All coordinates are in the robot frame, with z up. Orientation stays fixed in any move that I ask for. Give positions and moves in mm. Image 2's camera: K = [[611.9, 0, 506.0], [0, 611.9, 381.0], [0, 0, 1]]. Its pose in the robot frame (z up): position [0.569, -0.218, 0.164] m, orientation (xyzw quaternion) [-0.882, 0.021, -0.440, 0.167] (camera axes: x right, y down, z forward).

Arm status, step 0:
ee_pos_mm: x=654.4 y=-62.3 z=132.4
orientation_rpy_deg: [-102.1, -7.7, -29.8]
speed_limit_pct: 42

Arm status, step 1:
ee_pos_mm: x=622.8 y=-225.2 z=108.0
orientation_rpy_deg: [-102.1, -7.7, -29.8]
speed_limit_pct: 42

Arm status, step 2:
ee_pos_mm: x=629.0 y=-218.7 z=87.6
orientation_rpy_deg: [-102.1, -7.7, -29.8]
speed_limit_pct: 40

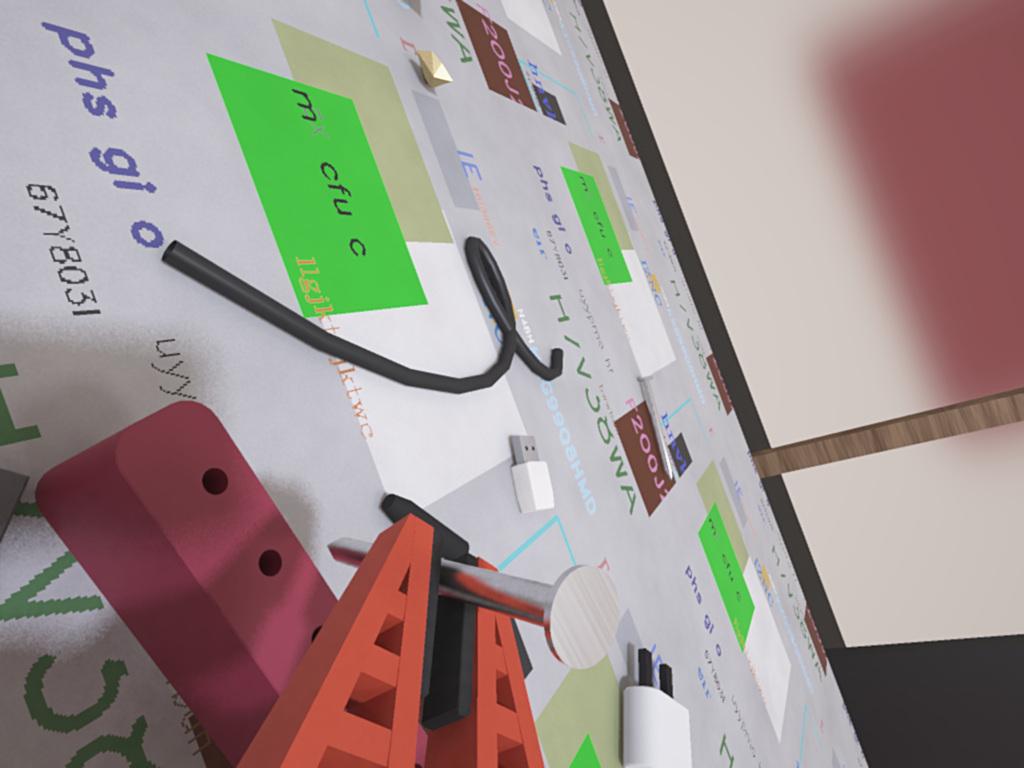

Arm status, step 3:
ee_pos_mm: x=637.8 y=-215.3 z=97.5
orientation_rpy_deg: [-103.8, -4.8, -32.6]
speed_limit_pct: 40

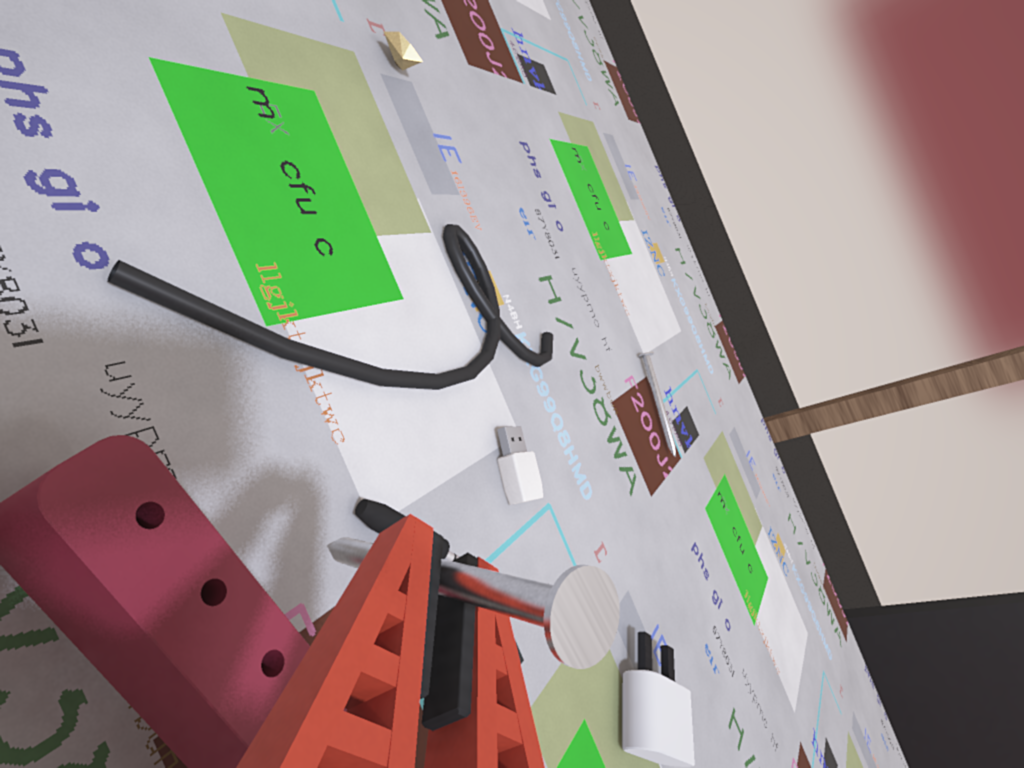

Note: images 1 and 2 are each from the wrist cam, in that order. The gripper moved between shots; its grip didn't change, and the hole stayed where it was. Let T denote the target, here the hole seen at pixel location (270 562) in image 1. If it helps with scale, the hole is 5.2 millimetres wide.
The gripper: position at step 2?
x=629.0 y=-218.7 z=87.6
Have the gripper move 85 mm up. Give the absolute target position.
x=637.8 y=-215.3 z=182.5
